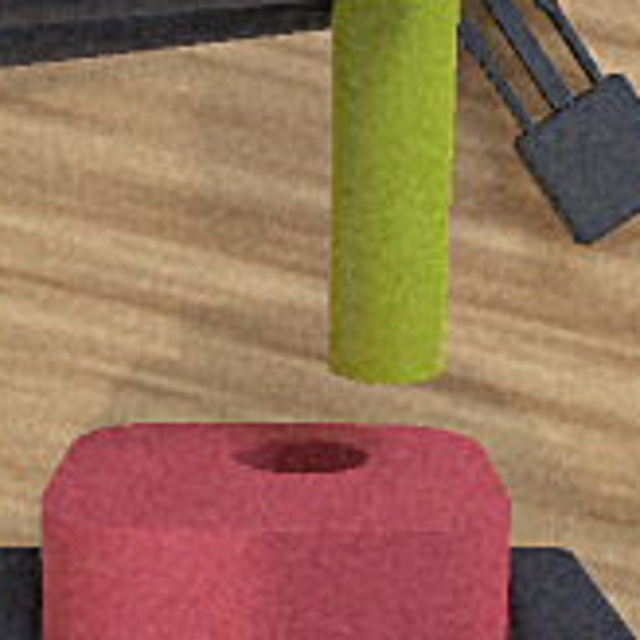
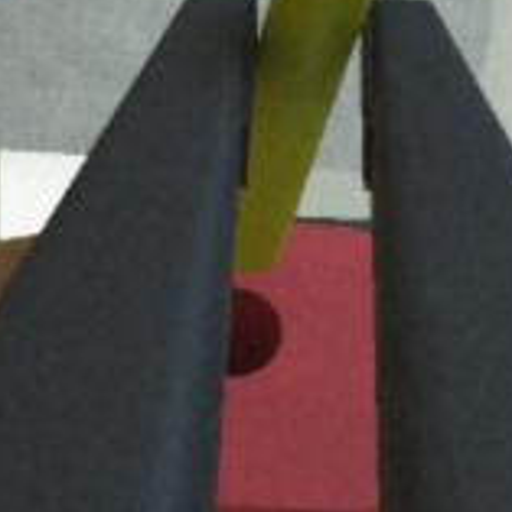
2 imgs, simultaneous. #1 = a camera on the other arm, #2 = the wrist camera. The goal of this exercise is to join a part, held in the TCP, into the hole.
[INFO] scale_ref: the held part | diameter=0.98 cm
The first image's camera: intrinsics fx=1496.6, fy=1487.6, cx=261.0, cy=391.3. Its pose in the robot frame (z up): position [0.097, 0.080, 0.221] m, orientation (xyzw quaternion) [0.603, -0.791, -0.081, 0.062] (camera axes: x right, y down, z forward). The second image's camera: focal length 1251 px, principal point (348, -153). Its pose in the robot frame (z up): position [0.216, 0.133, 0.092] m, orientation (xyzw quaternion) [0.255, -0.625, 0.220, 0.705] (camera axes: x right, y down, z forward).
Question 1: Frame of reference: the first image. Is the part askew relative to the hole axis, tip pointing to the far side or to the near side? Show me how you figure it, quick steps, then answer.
If it were straight, the part would be seen about 79° from end-on
It's seen about 72° from end-on
Its tail end leans 79 - 72 = 7° to the near side, so its tip points to the far side
So: far side

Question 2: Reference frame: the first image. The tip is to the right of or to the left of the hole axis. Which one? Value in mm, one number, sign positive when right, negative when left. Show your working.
Tip at (384, 366), hole at (301, 456)
Gap along the axis ≈ 8.0 mm
Pushed straight in, it lands at (382, 457)
Its miss has a component of 80.8 px right
Scale that way ≈ 11.69 px/mm
Offset = 80.8 / 11.69 = 6.9 mm
So: 6.9
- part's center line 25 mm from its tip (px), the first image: (393, 67)
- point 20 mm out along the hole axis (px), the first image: (304, 224)
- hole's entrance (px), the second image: (232, 330)
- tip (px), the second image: (243, 238)
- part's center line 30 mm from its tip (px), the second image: (300, 61)
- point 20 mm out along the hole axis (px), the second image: (246, 221)
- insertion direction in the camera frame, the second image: [-0.13, 0.81, 0.57]
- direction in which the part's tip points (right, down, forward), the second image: [-0.24, 0.79, 0.56]
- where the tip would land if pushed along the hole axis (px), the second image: (238, 280)
